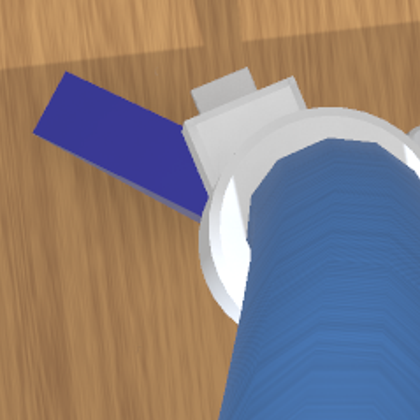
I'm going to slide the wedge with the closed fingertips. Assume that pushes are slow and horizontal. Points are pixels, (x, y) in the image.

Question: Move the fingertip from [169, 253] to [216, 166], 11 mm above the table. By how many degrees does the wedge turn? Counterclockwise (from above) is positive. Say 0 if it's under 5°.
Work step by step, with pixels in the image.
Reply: In the image, it goes mostly up.
The center of mass is at [158, 158].
The push's line passes right of the center of mass.
Pushing up, right of the center of mass, turns it counterclockwise.
Answer: 37
